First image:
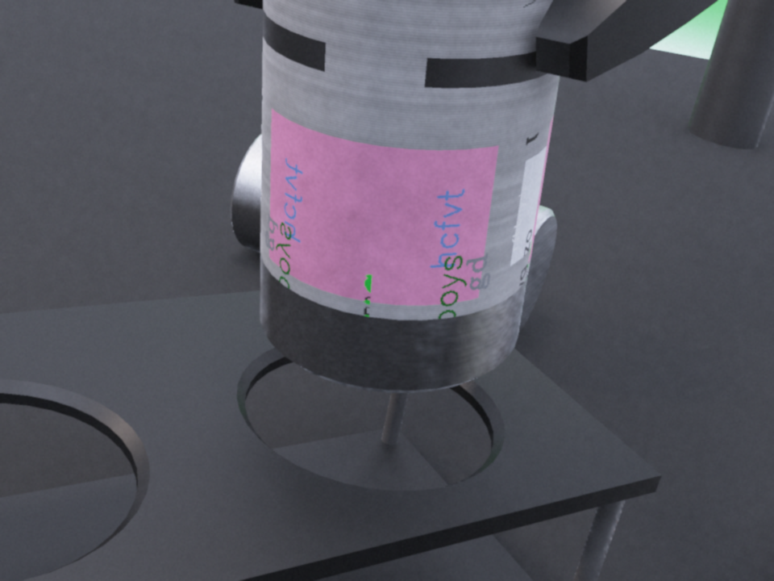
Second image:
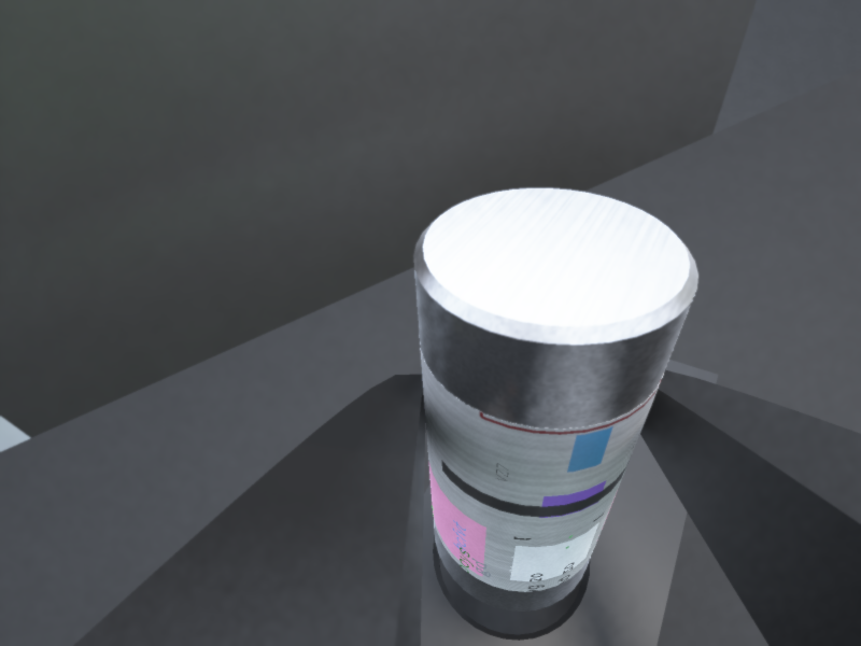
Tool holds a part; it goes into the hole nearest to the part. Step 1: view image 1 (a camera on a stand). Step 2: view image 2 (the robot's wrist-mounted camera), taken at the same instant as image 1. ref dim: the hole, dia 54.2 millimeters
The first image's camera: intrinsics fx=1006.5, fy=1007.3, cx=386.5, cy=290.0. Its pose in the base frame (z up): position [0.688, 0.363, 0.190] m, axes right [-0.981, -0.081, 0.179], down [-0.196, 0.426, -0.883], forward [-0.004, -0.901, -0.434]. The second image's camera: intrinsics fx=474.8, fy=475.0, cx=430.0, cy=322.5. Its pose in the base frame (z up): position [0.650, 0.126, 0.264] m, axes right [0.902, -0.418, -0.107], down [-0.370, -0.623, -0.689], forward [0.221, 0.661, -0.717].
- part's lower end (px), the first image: [388, 324]
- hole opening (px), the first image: [372, 404]
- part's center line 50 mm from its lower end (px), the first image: [408, 89]
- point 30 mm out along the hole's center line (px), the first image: [398, 280]
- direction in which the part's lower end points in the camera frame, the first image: [-0.07, 0.87, 0.49]
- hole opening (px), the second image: [509, 549]
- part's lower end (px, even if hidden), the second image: [510, 529]
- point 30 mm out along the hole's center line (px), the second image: [510, 517]
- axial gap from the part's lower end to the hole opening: 20 mm
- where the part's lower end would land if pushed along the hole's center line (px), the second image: [509, 549]
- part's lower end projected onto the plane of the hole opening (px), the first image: [372, 404]

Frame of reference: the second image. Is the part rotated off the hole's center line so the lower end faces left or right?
left

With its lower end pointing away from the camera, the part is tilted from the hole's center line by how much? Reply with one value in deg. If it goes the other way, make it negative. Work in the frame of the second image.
-6

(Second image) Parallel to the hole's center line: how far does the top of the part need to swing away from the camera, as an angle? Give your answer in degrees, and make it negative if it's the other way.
-6

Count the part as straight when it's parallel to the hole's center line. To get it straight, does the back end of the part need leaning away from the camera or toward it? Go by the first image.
Away from the camera

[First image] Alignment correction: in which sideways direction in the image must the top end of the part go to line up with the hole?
Right

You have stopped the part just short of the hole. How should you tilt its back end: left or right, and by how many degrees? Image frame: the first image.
Right, 6°
